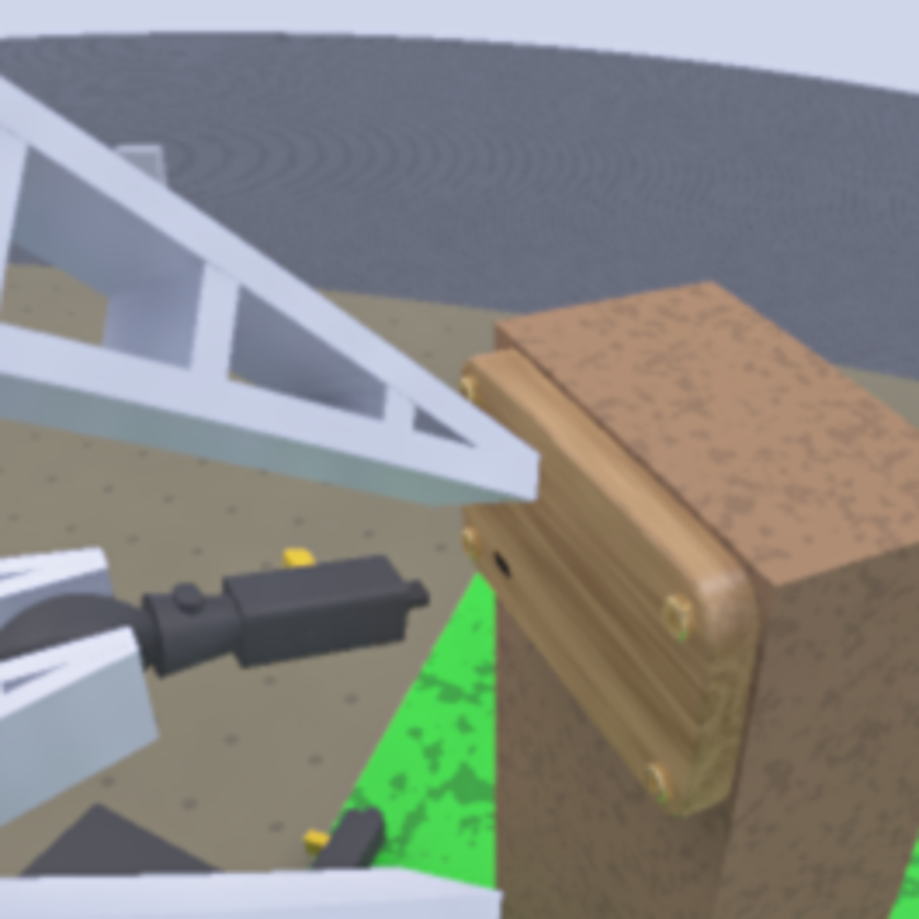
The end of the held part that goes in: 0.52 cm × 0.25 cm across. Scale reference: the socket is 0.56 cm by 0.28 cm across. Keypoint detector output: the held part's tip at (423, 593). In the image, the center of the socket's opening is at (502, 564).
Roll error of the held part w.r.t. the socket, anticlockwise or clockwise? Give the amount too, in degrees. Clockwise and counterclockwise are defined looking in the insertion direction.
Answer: Unclear from this view: probably between 28° clockwise and 16° anticlockwise. A closer look or another angle would help.
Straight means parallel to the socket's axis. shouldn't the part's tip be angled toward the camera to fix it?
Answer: yes
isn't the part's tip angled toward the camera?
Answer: no
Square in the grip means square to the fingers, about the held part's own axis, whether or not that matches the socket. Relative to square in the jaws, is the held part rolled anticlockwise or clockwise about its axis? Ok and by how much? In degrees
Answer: Can't tell exactly from this view: somewhere between 26° clockwise and 18° anticlockwise. A closer look or another angle would help.
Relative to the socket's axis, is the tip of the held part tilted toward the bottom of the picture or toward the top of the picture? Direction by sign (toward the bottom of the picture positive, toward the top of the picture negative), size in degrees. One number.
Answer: +7
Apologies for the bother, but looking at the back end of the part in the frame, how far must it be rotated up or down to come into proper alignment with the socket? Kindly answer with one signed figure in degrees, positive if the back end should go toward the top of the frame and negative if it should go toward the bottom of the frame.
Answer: -7°
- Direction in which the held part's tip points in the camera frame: [0.88, -0.17, 0.45]
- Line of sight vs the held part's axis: 66°
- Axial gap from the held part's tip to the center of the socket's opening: 13 mm
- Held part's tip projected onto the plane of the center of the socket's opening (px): (506, 569)
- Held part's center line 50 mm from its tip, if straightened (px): (79, 694)
